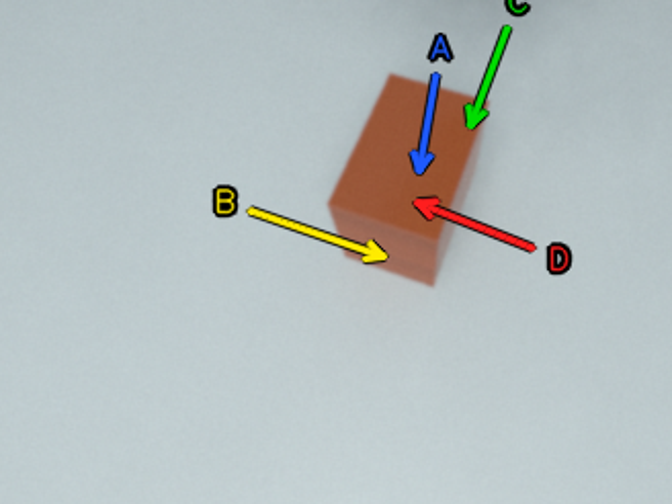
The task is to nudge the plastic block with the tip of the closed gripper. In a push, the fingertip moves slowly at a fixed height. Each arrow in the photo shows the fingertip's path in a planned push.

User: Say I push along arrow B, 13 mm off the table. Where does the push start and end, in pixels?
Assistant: From (250, 210) to (383, 256)

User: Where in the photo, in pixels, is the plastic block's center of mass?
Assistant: (412, 183)

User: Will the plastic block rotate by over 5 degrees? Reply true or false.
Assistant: true
